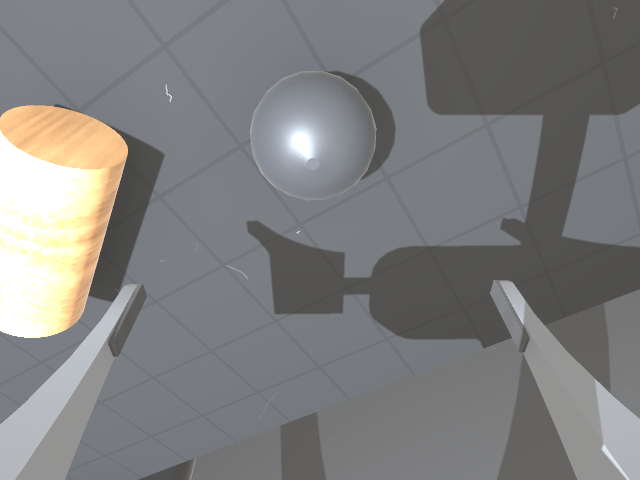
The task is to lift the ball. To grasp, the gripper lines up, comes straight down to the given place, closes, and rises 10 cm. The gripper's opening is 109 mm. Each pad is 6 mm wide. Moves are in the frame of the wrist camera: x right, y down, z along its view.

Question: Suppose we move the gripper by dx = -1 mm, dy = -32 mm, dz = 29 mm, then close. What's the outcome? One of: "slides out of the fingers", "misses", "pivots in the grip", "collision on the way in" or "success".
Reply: slides out of the fingers

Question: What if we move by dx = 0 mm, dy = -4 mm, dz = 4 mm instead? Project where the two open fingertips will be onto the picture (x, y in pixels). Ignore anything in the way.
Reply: [149, 275] and [487, 272]
